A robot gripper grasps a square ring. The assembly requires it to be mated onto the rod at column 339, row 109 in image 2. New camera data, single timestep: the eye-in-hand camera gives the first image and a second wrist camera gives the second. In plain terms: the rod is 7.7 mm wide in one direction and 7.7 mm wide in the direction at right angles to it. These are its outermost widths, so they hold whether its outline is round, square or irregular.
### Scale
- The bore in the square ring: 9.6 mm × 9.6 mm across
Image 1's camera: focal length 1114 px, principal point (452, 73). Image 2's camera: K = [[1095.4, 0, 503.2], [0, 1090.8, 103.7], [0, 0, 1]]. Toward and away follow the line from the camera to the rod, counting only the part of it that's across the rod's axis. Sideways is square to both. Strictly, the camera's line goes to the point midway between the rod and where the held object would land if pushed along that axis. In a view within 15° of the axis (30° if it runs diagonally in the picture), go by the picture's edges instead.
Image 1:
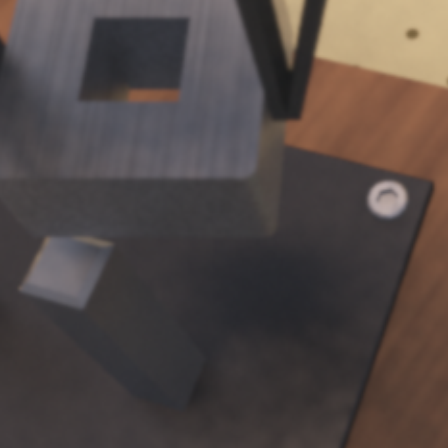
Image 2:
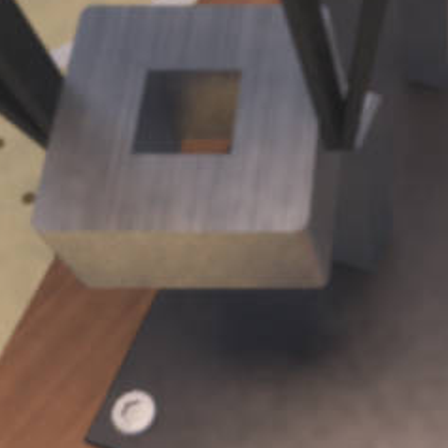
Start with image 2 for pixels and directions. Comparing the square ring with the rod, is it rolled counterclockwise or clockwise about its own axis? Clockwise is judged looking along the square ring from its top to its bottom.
counterclockwise
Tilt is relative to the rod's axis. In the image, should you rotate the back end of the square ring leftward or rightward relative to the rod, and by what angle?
Rightward, 3°
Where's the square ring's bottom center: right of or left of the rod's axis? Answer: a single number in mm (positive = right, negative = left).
-15
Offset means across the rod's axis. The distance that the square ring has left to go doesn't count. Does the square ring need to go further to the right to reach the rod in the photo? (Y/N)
Y
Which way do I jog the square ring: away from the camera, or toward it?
away
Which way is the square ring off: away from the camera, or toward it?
toward
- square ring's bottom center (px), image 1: (167, 127)
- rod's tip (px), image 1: (64, 264)
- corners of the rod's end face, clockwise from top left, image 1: (52, 232), (101, 246), (76, 297), (26, 282)
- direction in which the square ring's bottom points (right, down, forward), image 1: [0.00, 0.51, 0.86]
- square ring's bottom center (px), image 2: (220, 177)
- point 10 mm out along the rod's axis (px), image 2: (333, 66)
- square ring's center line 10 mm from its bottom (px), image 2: (198, 133)
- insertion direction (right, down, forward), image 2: [-0.05, 0.50, 0.87]
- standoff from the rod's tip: 7 mm
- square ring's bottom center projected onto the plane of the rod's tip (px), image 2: (230, 203)
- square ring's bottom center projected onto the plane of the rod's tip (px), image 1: (184, 156)
